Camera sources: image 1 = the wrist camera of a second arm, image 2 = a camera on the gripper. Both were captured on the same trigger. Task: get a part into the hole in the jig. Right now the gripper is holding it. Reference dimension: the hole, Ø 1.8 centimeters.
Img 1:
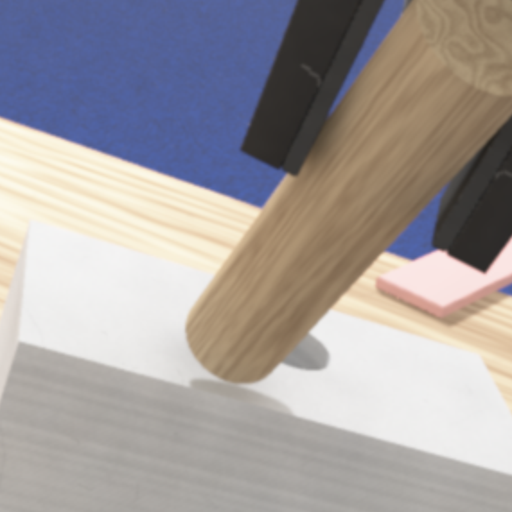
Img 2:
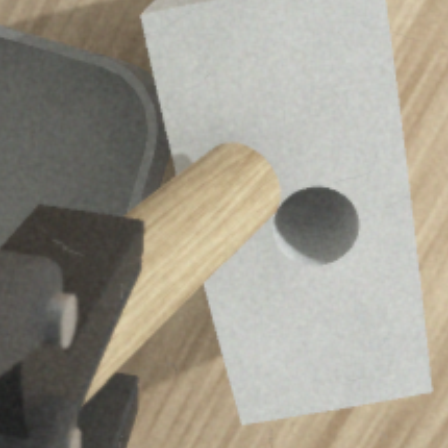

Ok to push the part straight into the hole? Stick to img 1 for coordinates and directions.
Not yet. Tilt the part's back end 10° left and 28° to the far side, pivoting on its leading end. Shift the part 9.0 mm right and 16.8 mm to the far side. Then slide it straight in.
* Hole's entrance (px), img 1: (286, 342)
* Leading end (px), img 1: (233, 337)
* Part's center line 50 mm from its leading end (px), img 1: (379, 159)
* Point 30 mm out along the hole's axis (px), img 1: (354, 197)
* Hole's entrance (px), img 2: (316, 227)
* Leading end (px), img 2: (240, 184)
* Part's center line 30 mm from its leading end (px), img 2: (152, 260)
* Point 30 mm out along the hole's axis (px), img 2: (327, 297)
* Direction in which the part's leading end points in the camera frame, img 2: [0.39, -0.50, 0.78]
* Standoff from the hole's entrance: 4.4 mm
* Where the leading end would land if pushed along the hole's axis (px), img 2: (240, 176)
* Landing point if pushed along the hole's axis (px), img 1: (224, 359)
